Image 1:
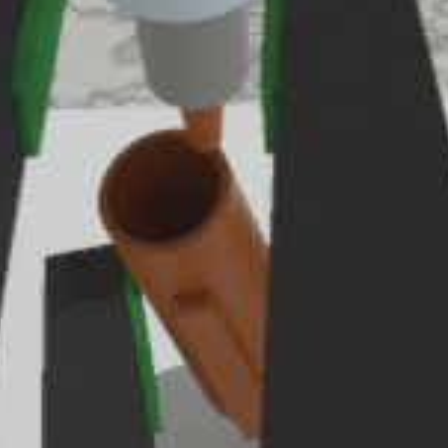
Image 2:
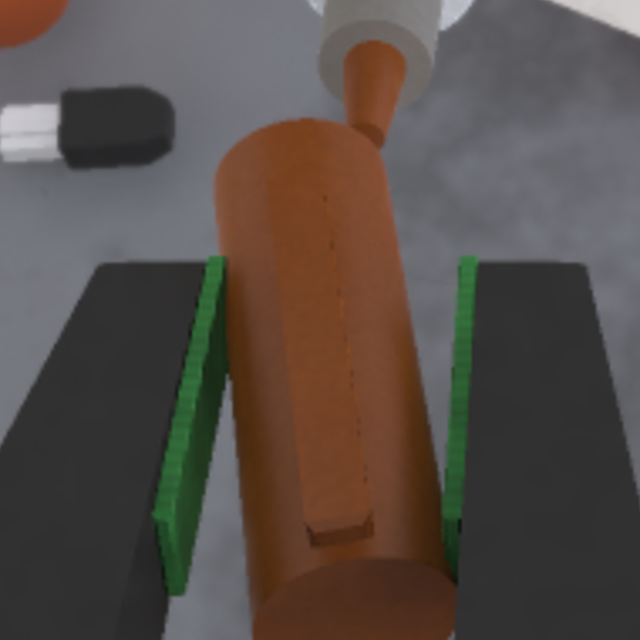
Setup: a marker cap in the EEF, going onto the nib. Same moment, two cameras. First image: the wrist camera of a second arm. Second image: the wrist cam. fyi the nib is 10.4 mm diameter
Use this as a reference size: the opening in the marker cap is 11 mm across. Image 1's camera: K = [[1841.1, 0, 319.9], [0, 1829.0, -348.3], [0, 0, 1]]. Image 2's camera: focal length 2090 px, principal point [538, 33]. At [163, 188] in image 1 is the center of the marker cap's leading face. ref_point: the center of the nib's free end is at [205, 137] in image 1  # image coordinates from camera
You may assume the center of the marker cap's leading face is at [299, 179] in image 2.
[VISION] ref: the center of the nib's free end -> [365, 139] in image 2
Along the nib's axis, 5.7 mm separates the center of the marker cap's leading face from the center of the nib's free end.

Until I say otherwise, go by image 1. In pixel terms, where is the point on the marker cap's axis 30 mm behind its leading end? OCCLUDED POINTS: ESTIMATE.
[237, 326]

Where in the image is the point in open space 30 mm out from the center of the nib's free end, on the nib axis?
[227, 324]

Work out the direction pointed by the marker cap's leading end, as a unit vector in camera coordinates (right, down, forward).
[-0.20, -0.69, -0.70]

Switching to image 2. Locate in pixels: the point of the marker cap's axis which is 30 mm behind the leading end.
[341, 499]

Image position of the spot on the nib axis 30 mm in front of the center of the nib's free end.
[328, 413]

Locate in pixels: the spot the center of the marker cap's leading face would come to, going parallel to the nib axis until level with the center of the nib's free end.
[307, 134]

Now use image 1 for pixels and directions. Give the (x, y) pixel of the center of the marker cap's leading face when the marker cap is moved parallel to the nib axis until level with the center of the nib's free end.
[158, 150]

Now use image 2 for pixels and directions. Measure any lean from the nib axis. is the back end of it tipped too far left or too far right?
right

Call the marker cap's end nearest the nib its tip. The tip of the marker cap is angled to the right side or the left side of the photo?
It is angled to the left side.

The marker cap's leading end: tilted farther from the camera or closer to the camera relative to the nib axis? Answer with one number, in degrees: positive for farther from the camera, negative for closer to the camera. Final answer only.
-4

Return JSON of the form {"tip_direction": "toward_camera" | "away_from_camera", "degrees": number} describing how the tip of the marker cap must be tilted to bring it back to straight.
{"tip_direction": "away_from_camera", "degrees": 4}

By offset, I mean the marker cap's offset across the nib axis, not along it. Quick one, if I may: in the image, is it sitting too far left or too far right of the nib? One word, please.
left
